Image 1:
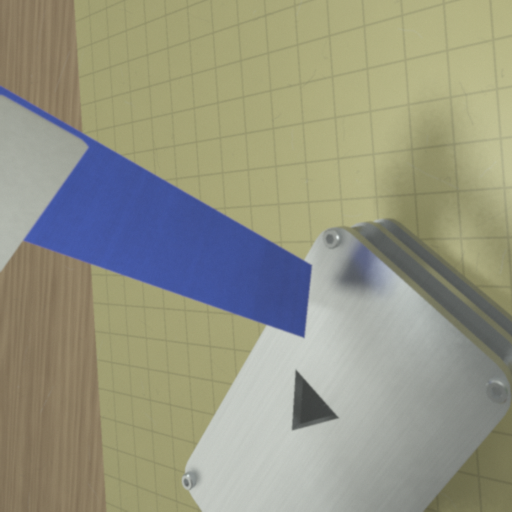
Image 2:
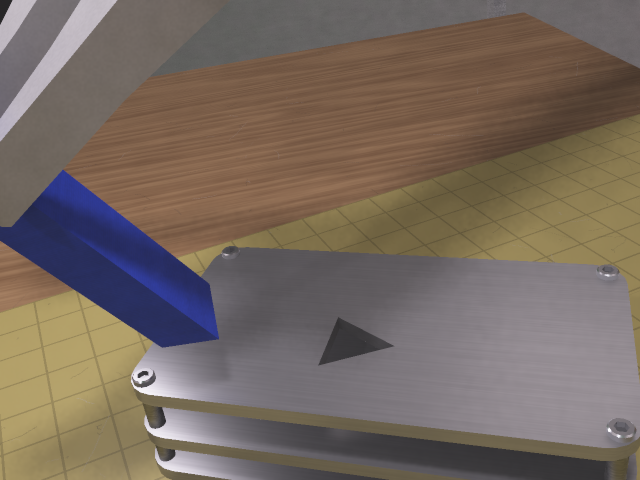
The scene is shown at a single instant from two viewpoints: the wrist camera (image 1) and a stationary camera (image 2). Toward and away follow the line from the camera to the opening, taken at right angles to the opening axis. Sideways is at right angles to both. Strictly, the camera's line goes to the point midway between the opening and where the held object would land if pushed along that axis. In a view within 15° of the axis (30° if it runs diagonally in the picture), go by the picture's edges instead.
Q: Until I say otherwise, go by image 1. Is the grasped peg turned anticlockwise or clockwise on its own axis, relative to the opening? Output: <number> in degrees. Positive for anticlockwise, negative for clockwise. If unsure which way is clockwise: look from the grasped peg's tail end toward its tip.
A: -35
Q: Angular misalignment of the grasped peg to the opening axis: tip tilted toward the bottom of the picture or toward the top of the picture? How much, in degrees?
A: Down, 29°
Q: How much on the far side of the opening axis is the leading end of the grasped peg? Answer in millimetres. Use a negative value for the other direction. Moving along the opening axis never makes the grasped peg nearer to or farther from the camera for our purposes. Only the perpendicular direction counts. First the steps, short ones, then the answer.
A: Image 1: tip at (293, 305), opening at (308, 405)
Image 2: tip at (199, 325), opening at (350, 342)
Let g be the gap along the axis, d the offset away from image 1's camera, and s the offset downward in image 1
s ≈ -29.4 mm
In image 1 it looks -9.8 mm out along the axis: 0.75 g + 0.65 d + 0.08 s = -9.8
In image 2 it looks 9.3 mm out along the axis: 0.79 g - 0.39 d + 0.48 s = 9.3
Solving: g = 15.3 mm, d = -29.1 mm
So: -29.1
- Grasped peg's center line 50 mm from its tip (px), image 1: (128, 234)
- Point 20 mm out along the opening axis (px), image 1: (262, 441)
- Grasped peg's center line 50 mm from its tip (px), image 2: (58, 223)
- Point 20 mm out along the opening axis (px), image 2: (343, 285)
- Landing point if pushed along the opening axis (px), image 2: (209, 367)
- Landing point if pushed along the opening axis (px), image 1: (326, 292)
